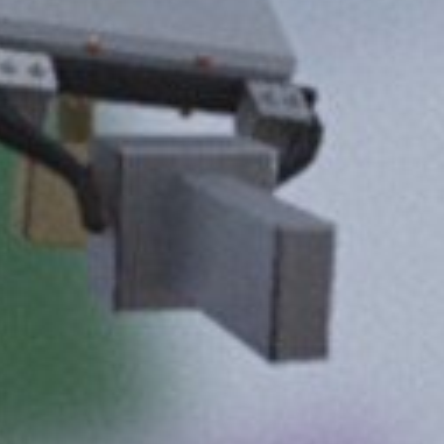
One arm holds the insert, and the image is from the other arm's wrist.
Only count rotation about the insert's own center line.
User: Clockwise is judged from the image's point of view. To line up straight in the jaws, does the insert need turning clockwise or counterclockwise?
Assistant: Clockwise

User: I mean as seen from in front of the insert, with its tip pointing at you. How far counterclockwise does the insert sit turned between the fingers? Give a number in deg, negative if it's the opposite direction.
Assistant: +6

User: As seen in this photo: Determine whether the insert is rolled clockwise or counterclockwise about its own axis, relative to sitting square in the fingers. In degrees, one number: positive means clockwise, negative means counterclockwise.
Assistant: -6

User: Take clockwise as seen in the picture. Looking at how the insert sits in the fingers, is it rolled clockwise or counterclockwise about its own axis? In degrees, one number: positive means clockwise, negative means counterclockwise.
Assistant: -6
